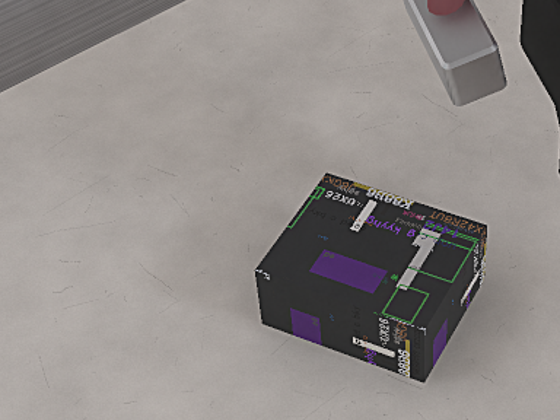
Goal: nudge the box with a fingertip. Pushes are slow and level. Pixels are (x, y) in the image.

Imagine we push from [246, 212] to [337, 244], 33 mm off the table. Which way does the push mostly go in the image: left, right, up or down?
right

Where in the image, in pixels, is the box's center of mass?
[373, 274]

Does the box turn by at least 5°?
No
